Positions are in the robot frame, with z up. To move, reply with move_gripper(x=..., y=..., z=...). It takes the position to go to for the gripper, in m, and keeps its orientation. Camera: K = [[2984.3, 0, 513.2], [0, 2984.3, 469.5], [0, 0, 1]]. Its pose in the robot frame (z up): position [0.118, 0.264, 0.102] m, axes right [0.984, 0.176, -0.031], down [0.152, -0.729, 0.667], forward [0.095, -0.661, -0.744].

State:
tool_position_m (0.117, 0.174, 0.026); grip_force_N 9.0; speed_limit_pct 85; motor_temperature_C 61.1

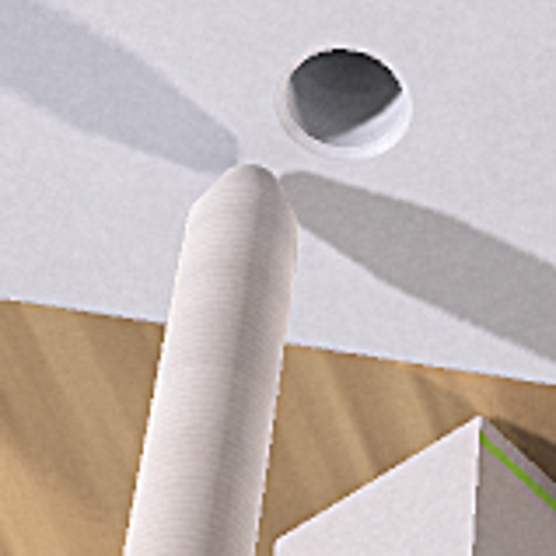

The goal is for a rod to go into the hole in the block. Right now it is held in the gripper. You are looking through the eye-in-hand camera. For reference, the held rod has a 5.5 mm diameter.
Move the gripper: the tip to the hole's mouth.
move_gripper(x=0.121, y=0.179, z=0.025)
